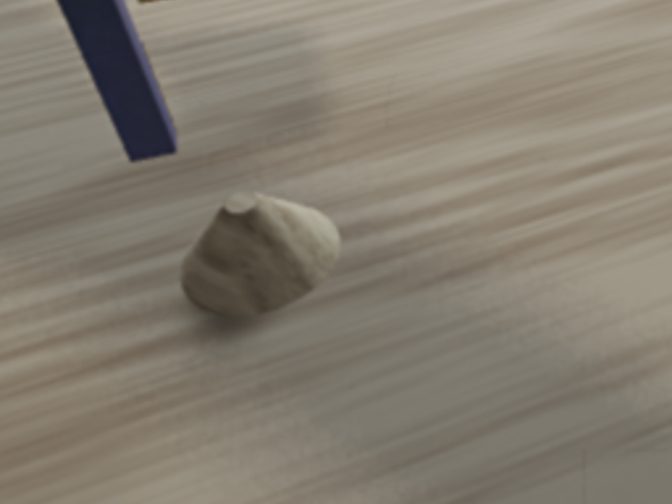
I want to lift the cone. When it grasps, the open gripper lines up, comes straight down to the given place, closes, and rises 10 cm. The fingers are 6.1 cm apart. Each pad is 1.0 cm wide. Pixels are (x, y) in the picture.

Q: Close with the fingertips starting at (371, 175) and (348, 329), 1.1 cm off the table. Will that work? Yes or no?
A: No
